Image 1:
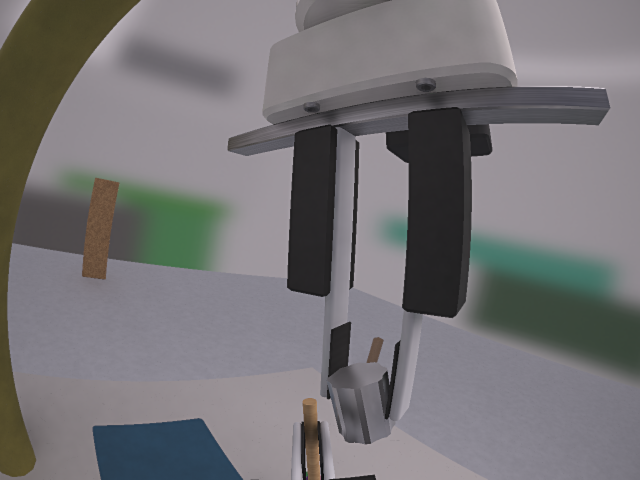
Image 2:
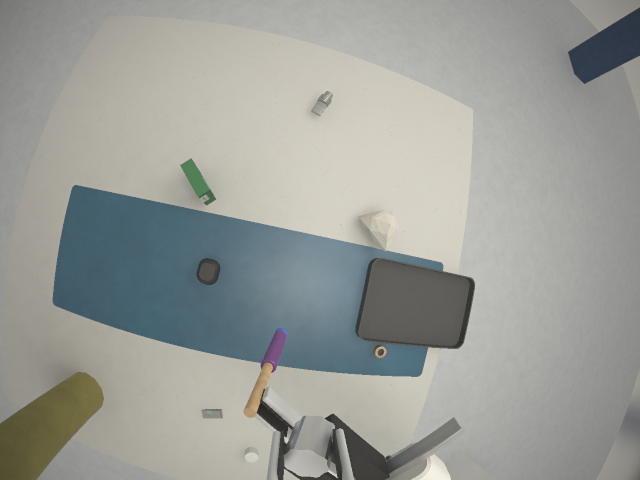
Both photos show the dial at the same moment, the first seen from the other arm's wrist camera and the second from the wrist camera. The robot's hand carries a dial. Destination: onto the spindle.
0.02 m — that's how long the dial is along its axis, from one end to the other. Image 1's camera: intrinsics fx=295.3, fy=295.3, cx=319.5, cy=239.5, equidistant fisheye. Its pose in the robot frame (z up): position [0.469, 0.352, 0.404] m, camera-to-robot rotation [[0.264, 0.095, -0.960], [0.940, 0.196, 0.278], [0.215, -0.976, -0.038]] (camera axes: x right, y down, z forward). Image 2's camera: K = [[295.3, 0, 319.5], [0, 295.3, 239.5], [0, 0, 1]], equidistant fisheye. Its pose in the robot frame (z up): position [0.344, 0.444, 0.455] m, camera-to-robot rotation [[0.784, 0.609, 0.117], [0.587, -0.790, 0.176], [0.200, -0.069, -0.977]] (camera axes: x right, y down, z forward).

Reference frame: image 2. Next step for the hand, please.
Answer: Swing the dial's rear end 8 deg right and 6 deg closer to the camera, pivoting on its leading end. Move the dial 2.85 cm left. Then guide it straight on.
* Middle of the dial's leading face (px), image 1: (367, 428)
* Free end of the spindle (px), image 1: (309, 401)
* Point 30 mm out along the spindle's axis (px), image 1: (305, 328)
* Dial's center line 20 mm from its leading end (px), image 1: (356, 374)
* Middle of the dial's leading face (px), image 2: (315, 429)
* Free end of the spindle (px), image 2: (249, 413)
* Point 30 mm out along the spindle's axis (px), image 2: (230, 460)
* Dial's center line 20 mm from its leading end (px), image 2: (305, 463)
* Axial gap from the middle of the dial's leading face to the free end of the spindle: 0.17 cm
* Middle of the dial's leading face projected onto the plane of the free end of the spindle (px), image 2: (315, 427)
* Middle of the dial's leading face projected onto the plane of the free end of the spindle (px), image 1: (367, 432)
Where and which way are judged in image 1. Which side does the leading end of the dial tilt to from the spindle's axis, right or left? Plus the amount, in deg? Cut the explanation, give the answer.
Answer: Right, 10 deg
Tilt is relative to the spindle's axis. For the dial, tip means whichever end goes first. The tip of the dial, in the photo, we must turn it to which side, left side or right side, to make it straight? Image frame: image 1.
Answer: left
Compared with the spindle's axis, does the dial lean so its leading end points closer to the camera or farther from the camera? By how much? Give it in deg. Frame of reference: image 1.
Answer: Closer, 2 deg
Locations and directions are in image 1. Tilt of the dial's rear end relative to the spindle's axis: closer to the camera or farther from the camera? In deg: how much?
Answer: Farther, 2 deg
